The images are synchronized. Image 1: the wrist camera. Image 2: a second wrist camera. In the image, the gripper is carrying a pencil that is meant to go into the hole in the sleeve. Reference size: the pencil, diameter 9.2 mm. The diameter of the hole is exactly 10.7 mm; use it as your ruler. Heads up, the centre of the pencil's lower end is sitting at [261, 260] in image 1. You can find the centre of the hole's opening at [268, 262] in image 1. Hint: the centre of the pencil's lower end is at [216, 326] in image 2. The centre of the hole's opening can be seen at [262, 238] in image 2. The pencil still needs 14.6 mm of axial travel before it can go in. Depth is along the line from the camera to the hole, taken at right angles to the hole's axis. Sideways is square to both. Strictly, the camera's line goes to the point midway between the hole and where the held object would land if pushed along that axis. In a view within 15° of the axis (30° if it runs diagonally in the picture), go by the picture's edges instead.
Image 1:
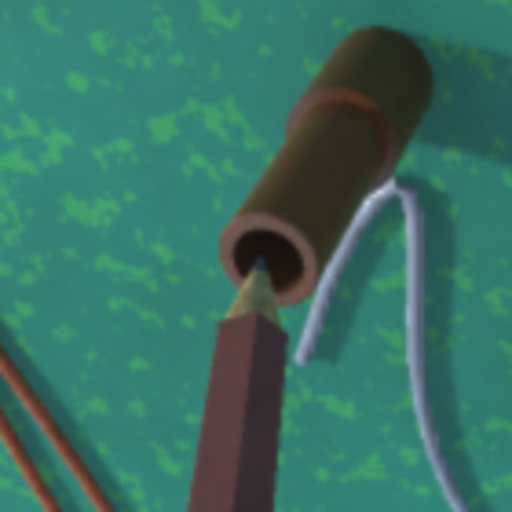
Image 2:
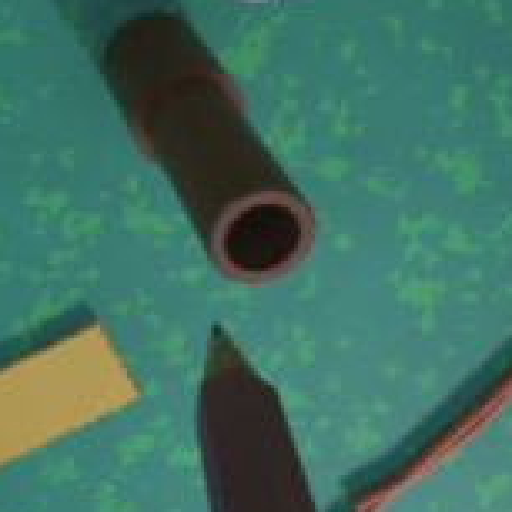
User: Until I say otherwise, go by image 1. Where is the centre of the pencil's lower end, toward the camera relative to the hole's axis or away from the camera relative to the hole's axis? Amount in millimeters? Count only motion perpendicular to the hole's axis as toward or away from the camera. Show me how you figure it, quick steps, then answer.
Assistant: Image 1: leading end at [261, 260], hole at [268, 262]
Image 2: leading end at [216, 326], hole at [262, 238]
Let g be the gap along the axis, d the offset away from image 1's camera, and s the offset to the right in image 1
s ≈ -0.9 mm
In image 1 it looks 0.3 mm out along the axis: 0.61 g + 0.79 d = 0.3
In image 2 it looks -10.3 mm across the axis (right is positive): 0.91 d + 0.41 s = -10.3
Solving: g = 14.6 mm, d = -10.9 mm
So: 10.9 mm toward
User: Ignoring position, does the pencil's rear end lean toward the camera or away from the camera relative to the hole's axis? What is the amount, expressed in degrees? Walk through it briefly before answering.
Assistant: Leading end at [261, 260]
30 mm back along its center line: [242, 405]
If it were straight, that would be at [169, 406]
The difference has a component of 32.6 px toward the camera
At about 6.56 px/mm, that's 32.6 / 6.56 = 5.0 mm
Its rear end leans asin(5.0 / 30) = 10° that way, so its leading end points away from the camera
So: 10° toward
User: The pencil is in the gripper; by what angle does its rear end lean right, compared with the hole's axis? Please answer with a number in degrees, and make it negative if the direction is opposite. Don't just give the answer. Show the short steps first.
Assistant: Leading end at [261, 260]
30 mm back along its center line: [242, 405]
If it were straight, that would be at [169, 406]
The difference has a component of 60.9 px right
At about 9.42 px/mm, that's 60.9 / 9.42 = 6.5 mm
Its rear end leans asin(6.5 / 30) = 13° that way, so its leading end points left
So: 13
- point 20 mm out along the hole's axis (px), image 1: [217, 343]
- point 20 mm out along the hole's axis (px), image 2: [319, 330]
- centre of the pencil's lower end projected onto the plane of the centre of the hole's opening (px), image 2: [183, 259]
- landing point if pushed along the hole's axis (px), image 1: [297, 203]
